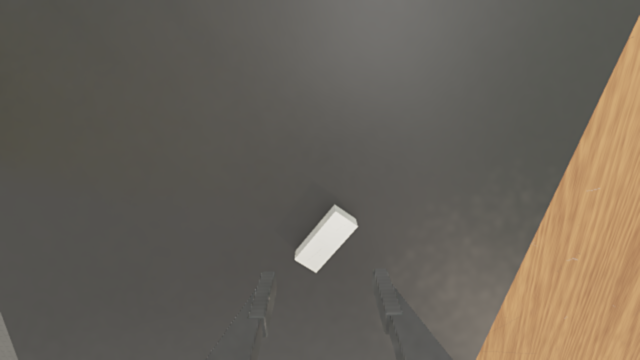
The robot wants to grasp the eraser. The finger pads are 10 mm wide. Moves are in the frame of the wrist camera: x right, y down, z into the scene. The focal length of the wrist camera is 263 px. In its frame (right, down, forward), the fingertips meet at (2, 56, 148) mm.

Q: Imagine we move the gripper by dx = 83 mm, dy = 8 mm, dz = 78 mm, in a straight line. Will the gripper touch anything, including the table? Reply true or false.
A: true

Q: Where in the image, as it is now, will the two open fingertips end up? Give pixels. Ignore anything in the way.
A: (388, 254) and (451, 252)

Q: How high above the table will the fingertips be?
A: -6 mm

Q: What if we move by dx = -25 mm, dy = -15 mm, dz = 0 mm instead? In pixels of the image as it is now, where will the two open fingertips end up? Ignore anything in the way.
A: (231, 253) and (327, 250)

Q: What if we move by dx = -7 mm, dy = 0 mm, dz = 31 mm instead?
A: (273, 263) and (352, 260)
